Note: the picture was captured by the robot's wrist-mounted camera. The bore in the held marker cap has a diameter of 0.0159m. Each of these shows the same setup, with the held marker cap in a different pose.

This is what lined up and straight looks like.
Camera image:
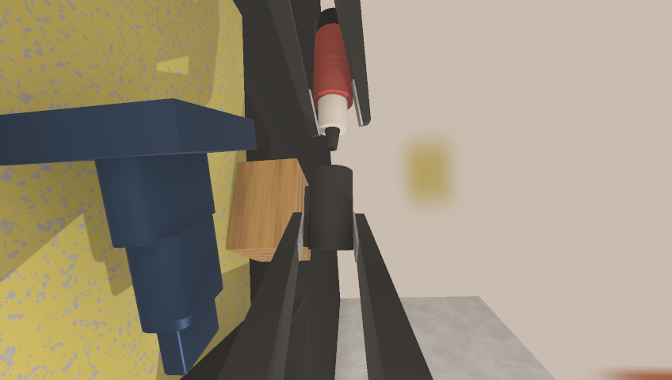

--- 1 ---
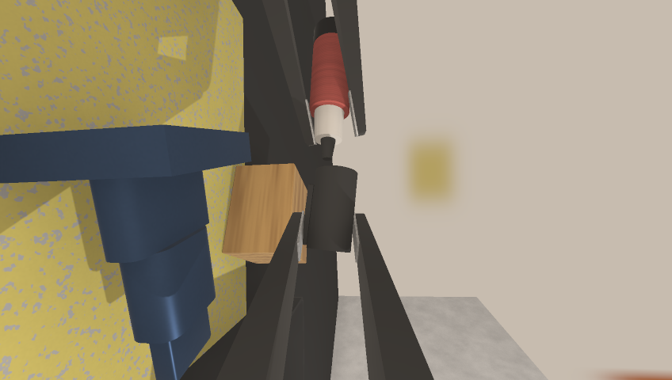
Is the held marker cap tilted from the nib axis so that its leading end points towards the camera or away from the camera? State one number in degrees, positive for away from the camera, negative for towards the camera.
-2
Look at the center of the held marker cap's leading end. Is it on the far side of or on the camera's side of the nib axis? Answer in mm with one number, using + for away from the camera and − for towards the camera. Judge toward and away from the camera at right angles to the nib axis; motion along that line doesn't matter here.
-3.7
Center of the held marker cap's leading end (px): (336, 171)
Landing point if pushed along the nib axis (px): (337, 156)

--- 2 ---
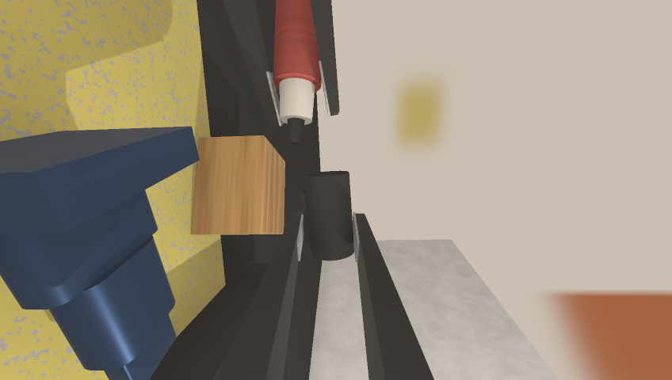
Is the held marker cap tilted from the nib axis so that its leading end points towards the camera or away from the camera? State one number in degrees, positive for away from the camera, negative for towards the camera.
-11
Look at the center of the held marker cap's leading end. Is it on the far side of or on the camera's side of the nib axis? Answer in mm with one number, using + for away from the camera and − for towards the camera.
0.7
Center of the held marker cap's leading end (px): (326, 173)
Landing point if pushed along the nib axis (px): (327, 145)

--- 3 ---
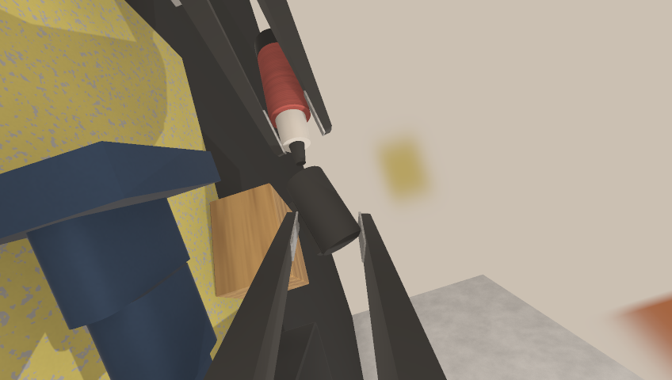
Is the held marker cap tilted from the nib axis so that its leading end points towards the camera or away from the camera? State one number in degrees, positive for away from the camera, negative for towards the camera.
5
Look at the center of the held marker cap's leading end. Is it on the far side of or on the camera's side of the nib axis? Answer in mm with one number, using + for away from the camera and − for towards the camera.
5.2
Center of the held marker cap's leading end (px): (304, 179)
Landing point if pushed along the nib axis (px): (301, 168)

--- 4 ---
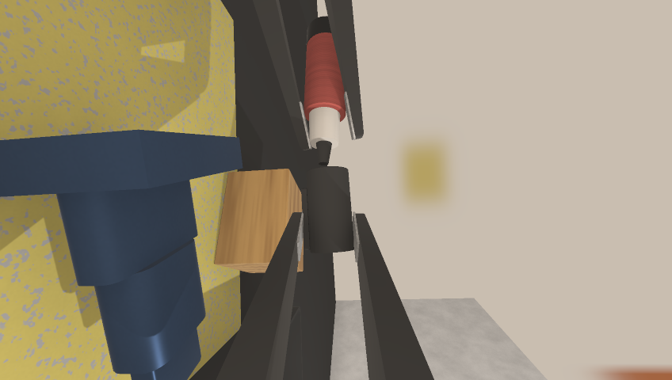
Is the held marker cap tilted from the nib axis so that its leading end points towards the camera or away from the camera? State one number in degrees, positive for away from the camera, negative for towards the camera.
-6
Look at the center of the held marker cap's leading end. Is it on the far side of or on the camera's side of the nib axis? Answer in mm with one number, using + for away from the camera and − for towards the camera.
0.0
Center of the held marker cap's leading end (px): (327, 171)
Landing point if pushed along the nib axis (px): (327, 163)
